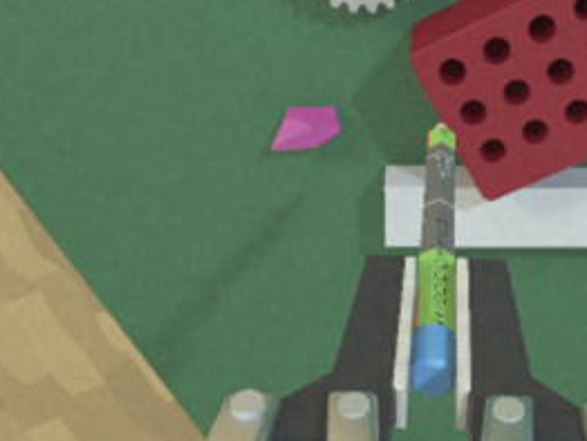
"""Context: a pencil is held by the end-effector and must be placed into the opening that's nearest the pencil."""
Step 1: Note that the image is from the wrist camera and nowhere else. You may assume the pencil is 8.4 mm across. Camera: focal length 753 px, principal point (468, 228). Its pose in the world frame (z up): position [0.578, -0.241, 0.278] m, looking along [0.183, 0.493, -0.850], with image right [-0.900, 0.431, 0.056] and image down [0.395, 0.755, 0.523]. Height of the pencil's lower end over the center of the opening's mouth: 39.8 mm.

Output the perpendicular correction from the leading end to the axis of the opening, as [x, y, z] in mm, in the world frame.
[-4.8, 1.0, 0.0]
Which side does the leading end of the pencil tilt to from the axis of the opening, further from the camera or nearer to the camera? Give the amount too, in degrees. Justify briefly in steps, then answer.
If it were straight, the pencil would be seen about 24° from end-on
It's seen about 23° from end-on
Its tail end leans 24 - 23 = 1° nearer to the camera, so its leading end points further from the camera
Final answer: Further, 1 degree
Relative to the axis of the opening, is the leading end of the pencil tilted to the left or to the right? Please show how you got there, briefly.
Leading end at (441, 123)
50 mm back along its center line: (438, 206)
If it were straight, that would be at (447, 209)
The difference has a component of 8.2 px to the left
At about 4.25 px/mm, that's 8.2 / 4.25 = 1.9 mm
Its tail end leans asin(1.9 / 50) = 2° that way, so its leading end points to the right
Final answer: Right
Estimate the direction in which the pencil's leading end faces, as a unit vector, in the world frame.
[-0.03, 0.03, -1.00]
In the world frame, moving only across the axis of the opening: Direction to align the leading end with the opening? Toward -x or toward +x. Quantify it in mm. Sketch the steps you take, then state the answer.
Move to the right ≈ 4.8 mm, along [-0.93, 0.37, 0.00]
Move further from the camera ≈ -0.8 mm, along [0.37, 0.93, 0.00]
x: 4.8 × -0.93 + -0.8 × 0.37 = -4.8 mm
Final answer: -x, 4.8 mm
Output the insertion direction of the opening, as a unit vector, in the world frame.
[0.00, 0.00, -1.00]
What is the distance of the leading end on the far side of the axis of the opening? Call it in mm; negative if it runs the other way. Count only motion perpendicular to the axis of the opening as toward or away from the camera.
0.8
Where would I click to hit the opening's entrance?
(452, 72)
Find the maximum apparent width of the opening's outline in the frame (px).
29 px
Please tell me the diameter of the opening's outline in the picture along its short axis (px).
27 px
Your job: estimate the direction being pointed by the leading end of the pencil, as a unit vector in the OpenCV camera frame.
[-0.02, -0.51, 0.86]
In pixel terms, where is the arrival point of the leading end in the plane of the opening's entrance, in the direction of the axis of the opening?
(438, 75)
